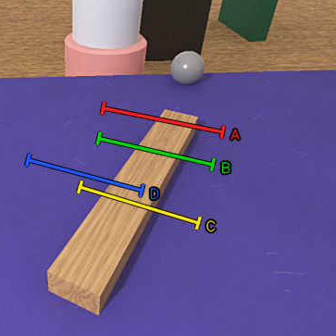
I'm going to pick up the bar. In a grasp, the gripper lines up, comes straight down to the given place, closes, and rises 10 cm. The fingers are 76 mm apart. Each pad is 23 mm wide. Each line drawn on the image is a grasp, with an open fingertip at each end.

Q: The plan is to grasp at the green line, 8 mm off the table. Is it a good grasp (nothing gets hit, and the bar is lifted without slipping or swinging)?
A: Yes
